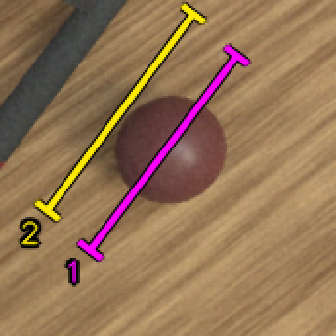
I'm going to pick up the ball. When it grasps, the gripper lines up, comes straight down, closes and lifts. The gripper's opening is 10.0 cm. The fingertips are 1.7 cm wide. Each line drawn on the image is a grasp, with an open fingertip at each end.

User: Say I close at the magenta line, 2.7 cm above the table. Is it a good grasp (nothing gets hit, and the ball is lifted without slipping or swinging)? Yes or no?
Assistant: Yes
